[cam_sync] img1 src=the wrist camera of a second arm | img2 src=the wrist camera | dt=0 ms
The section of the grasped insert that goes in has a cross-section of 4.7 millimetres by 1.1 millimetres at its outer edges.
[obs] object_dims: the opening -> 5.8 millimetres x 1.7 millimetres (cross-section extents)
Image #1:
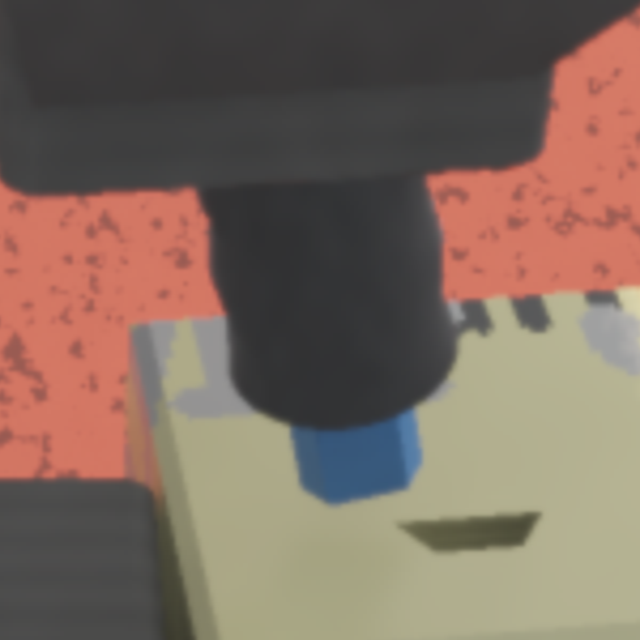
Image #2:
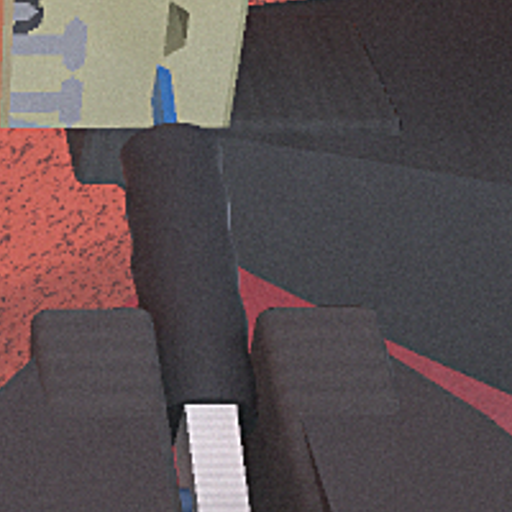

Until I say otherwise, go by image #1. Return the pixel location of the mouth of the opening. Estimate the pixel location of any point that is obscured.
[473, 533]

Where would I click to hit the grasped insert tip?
[365, 488]

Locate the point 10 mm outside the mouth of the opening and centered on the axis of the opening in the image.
[501, 333]

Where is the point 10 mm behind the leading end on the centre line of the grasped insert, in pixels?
[332, 291]

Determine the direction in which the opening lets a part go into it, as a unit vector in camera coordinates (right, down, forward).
[0.01, 0.85, 0.53]

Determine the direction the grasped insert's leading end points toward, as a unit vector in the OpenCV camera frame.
[0.20, 0.83, 0.53]

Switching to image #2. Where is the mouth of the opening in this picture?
[176, 29]

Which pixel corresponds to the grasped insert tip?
[161, 81]

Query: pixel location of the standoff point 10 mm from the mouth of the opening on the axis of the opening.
[195, 114]

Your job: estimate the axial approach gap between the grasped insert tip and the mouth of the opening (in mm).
2 mm

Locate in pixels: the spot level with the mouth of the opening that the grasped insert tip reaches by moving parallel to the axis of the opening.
[158, 68]

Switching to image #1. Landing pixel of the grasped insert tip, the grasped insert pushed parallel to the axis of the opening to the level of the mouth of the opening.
[362, 519]

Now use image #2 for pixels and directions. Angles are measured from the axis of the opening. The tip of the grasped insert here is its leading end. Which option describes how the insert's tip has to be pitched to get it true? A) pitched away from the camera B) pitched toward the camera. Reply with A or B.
A

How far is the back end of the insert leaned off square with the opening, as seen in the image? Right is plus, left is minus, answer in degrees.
-3°

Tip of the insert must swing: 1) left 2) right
1

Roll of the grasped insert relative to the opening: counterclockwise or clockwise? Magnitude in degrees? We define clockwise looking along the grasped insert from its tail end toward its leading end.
0 deg

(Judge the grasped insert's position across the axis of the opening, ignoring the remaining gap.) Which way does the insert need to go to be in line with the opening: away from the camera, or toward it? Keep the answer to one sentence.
It needs to go toward the camera.

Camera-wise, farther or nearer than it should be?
Farther

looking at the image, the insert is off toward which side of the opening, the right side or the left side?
the left side

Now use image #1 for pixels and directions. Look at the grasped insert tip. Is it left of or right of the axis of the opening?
left

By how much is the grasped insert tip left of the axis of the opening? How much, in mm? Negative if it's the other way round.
+4
